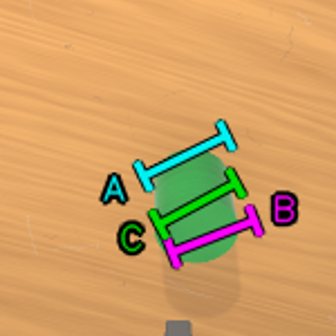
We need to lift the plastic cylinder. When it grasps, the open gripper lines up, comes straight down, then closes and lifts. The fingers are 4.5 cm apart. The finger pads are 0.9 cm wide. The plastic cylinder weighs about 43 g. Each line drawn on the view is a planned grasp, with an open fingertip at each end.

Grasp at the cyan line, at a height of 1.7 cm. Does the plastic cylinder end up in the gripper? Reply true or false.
false
